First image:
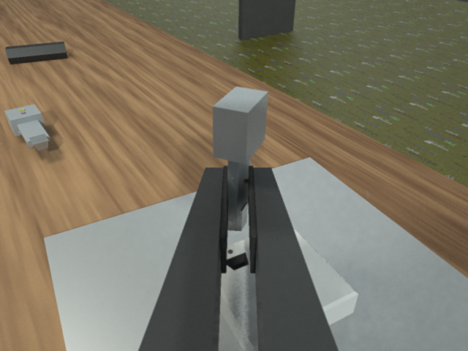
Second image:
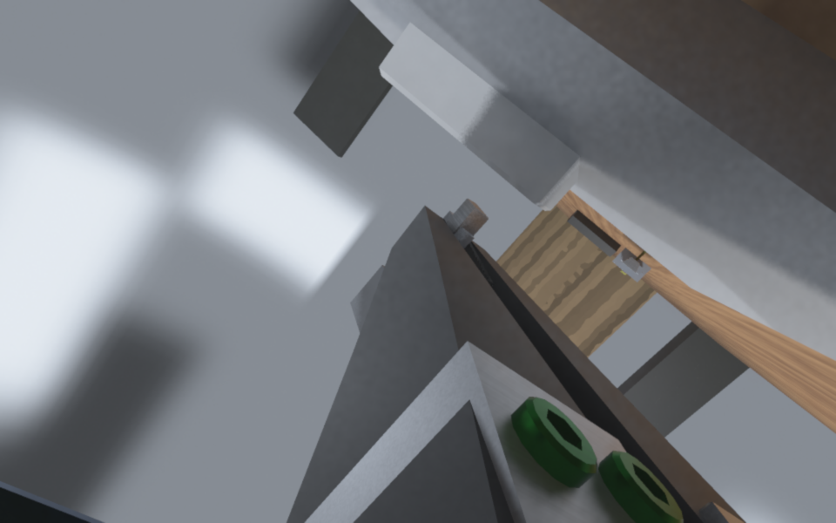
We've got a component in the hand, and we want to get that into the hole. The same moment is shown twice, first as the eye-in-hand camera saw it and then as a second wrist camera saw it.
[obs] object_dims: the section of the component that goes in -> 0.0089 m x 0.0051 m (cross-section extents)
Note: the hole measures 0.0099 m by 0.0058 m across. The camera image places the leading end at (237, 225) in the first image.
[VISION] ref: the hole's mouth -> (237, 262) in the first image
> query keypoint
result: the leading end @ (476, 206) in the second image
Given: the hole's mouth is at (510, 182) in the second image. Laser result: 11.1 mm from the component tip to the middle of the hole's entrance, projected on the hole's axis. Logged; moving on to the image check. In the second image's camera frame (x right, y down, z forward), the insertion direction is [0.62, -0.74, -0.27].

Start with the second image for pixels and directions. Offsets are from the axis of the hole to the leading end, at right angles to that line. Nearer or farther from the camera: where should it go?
nearer
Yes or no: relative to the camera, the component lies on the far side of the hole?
Yes
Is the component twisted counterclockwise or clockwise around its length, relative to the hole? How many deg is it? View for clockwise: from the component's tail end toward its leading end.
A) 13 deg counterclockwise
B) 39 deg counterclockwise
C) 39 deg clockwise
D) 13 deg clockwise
B
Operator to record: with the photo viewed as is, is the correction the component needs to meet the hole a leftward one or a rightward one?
Rightward
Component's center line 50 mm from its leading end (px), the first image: (241, 101)
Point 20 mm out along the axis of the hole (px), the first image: (238, 222)
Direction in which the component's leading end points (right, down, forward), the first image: [-0.02, 0.84, 0.55]
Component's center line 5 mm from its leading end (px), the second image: (465, 219)
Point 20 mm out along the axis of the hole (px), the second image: (460, 239)
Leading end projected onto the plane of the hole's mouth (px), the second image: (503, 175)
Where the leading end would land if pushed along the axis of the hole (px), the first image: (237, 246)
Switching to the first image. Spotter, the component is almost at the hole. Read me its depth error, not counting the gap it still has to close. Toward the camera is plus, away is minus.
-8.2 mm
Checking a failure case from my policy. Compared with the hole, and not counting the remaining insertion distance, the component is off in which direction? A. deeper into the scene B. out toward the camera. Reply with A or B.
A
